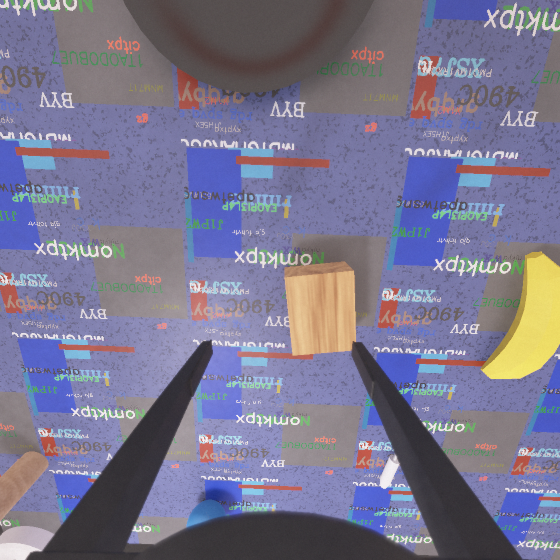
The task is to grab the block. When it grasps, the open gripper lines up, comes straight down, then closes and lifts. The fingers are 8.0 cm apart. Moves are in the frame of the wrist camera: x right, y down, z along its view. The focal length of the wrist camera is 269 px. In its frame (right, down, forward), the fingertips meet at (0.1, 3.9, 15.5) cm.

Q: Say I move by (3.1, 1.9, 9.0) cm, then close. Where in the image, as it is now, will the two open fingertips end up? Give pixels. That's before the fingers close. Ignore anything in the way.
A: (270, 342) and (359, 343)

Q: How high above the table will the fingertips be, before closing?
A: 0.9 cm

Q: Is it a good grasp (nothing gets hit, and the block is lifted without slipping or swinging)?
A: No.

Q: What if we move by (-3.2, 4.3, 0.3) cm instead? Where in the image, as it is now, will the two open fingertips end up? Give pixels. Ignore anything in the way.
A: (160, 418) and (296, 419)

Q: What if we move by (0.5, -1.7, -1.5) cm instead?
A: (214, 320) and (368, 322)
